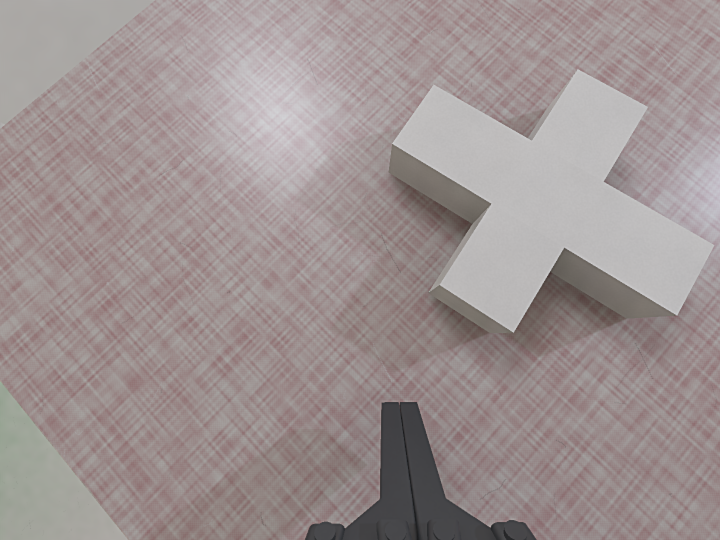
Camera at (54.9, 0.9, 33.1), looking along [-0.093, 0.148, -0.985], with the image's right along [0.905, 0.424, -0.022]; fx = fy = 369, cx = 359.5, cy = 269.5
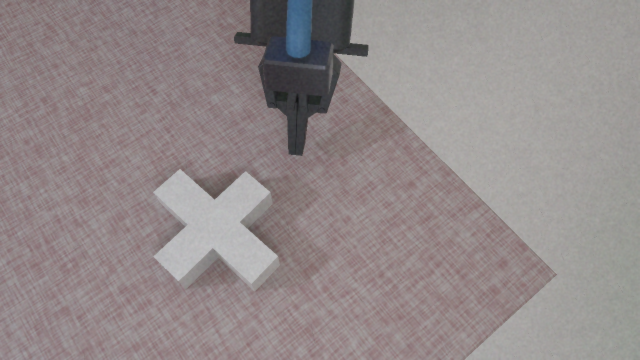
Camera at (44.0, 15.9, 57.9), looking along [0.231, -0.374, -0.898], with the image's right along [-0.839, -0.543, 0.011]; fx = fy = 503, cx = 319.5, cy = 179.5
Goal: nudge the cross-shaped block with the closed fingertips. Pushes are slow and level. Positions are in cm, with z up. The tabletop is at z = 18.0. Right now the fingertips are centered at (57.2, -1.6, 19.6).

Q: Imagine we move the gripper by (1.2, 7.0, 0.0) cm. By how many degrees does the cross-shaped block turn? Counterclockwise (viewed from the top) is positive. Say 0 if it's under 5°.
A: 0
